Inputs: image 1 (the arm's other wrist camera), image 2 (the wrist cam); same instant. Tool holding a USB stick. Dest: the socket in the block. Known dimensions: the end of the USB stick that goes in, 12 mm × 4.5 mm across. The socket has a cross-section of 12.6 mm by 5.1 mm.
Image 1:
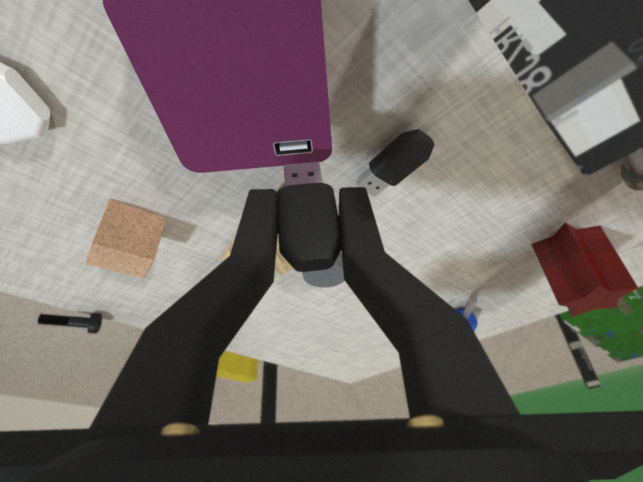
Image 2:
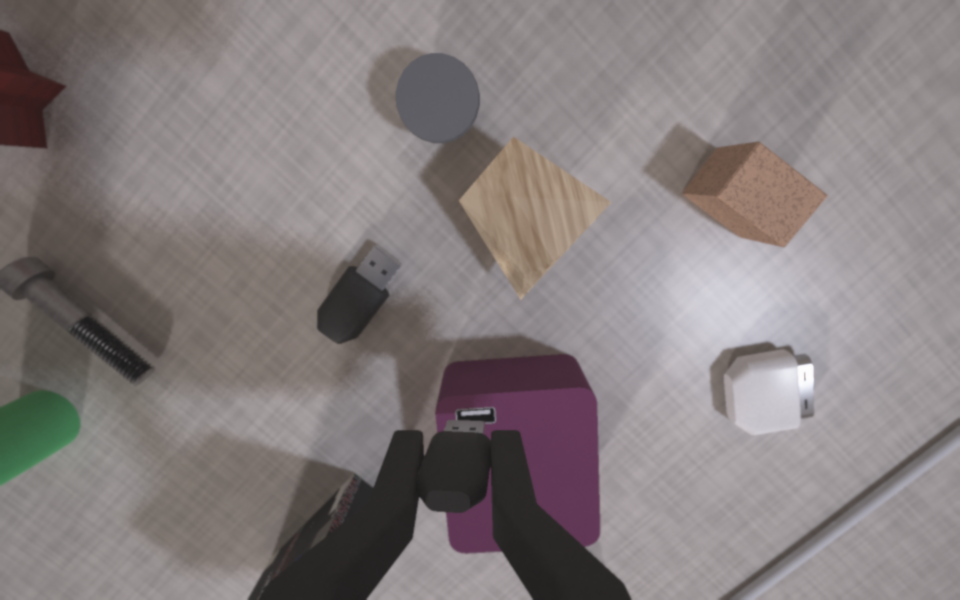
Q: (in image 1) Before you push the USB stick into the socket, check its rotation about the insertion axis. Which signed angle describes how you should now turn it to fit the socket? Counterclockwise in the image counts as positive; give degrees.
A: +5°
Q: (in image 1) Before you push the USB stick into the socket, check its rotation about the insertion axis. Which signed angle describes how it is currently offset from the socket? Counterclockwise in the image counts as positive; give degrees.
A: -5°
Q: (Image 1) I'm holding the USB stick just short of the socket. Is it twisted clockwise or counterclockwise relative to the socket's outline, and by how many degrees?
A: Clockwise, 5 degrees.
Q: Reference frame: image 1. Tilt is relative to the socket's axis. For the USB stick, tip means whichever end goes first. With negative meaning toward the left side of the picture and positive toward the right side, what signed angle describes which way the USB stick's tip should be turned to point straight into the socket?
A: +5°
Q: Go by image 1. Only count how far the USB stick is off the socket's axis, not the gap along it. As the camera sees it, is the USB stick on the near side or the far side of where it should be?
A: the far side
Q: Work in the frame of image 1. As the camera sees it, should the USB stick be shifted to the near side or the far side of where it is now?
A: the near side
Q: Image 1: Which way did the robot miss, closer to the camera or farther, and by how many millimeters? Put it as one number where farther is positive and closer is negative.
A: +0.8 mm
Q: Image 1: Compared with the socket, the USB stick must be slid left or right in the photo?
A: Left
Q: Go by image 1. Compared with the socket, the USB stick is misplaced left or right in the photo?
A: Right
